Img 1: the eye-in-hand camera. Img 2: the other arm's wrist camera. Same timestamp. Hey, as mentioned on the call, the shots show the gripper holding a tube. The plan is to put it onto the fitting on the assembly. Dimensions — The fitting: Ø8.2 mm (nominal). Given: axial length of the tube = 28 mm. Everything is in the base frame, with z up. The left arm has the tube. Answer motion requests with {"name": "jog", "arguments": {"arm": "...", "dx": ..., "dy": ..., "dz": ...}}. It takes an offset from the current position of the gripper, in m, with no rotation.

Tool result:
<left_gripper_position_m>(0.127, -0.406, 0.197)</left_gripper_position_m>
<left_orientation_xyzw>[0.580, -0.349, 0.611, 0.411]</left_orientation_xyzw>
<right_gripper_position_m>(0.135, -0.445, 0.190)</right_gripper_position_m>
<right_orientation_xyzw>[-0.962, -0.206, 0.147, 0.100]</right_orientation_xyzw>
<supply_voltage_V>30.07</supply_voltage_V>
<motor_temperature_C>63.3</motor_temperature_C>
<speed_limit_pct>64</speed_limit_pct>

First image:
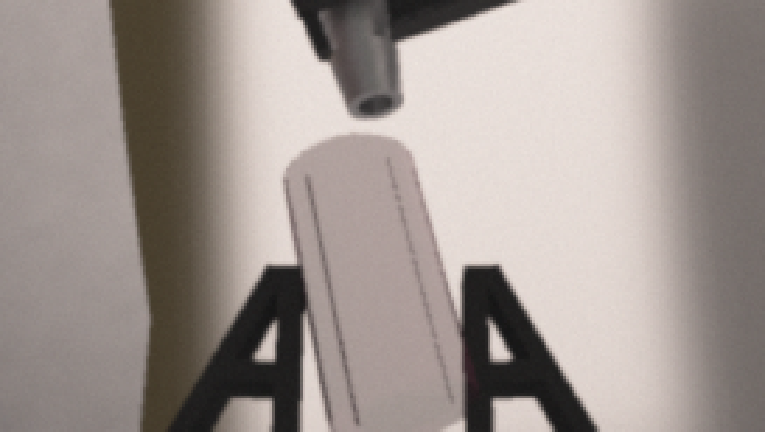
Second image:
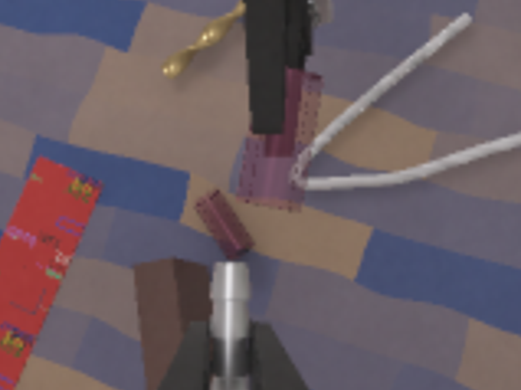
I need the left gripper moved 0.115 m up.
{"name": "jog", "arguments": {"arm": "left", "dx": 0.000, "dy": 0.000, "dz": 0.115}}

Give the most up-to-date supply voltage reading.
30.07 V
